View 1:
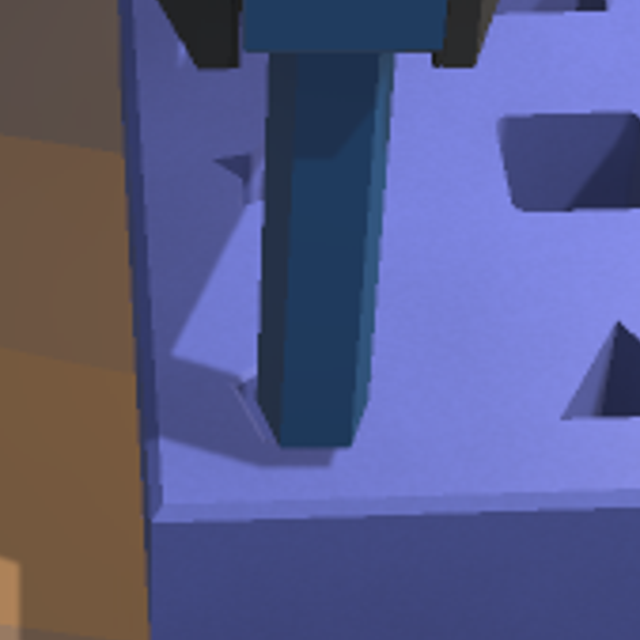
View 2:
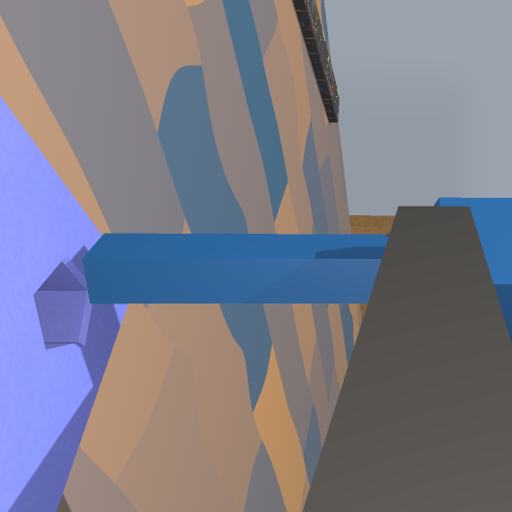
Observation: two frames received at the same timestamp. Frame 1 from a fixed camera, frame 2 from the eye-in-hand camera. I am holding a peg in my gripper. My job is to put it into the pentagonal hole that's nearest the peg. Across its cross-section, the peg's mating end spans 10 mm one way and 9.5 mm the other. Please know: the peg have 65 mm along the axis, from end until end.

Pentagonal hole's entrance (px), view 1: (302, 394)
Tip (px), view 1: (313, 413)
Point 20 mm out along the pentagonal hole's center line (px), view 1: (310, 230)
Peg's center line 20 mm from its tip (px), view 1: (322, 245)
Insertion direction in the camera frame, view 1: [0.02, 0.70, 0.71]
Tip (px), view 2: (103, 271)
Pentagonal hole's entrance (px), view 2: (66, 308)
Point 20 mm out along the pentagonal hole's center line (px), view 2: (221, 307)
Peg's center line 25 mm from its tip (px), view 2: (288, 271)
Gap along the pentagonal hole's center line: 3.1 mm
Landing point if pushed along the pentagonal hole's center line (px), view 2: (79, 271)
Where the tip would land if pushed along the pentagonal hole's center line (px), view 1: (311, 438)
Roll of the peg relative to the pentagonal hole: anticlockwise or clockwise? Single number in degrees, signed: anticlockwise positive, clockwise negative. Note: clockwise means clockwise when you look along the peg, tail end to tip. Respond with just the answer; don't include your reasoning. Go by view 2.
-2
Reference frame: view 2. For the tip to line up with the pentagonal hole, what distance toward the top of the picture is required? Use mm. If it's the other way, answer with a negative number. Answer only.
-4.9
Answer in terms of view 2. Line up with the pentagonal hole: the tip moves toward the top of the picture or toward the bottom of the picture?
Down
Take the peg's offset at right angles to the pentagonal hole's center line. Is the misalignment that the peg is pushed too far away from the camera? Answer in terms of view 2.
Yes
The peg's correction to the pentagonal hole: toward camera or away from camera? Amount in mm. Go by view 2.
Toward camera, 2.7 mm.
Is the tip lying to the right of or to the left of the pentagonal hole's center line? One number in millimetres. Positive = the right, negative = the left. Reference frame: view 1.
+1.1
